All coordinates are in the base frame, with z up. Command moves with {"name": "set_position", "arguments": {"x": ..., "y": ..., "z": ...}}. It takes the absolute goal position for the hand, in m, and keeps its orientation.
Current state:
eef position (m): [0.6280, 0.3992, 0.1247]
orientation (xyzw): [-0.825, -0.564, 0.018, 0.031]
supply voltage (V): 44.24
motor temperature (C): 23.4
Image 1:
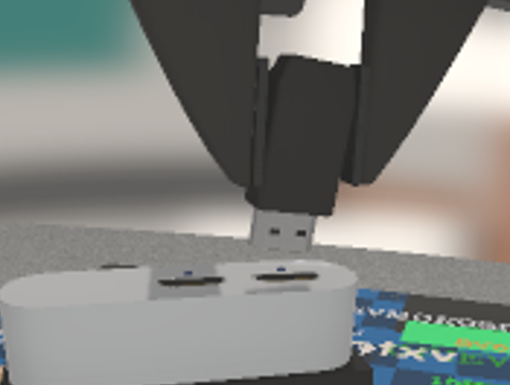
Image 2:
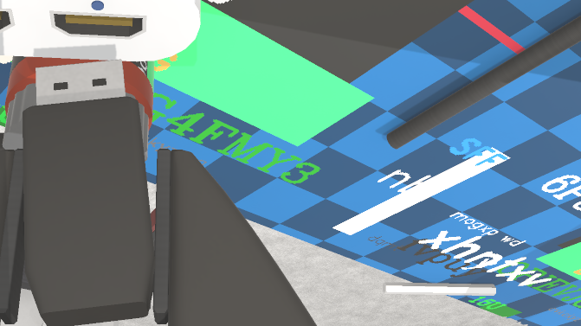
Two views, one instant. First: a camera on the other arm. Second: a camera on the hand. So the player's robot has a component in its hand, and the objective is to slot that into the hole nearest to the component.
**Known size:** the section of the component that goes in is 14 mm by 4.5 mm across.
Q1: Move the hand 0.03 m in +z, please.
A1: {"name": "set_position", "arguments": {"x": 0.6280, "y": 0.3992, "z": 0.1547}}
